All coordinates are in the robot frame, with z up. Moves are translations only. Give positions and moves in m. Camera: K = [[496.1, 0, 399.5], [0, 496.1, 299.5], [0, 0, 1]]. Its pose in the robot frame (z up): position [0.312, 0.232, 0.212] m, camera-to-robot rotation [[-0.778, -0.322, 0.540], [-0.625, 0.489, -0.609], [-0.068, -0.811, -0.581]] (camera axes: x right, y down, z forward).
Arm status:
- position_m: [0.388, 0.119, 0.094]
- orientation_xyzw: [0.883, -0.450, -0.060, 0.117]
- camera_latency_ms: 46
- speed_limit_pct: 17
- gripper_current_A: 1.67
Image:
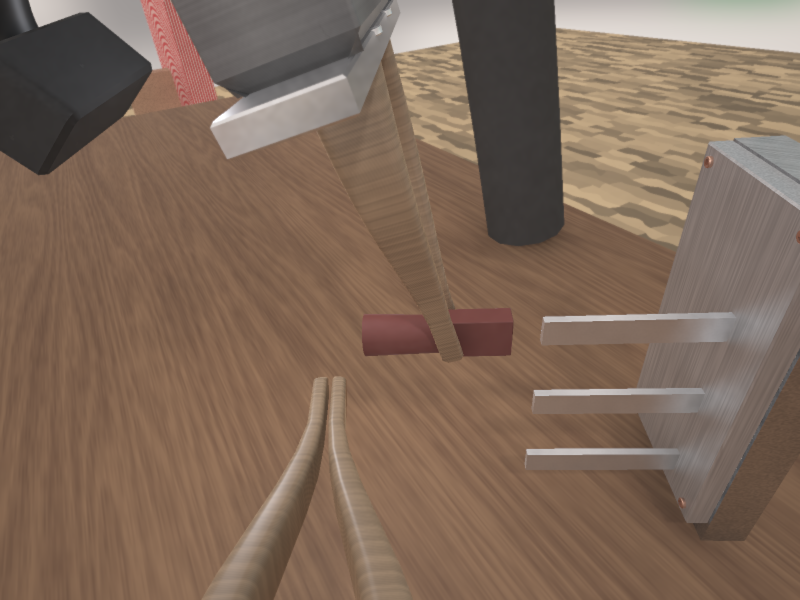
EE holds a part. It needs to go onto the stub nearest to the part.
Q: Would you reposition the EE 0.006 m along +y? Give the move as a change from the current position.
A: [0.000, 0.006, 0.000]
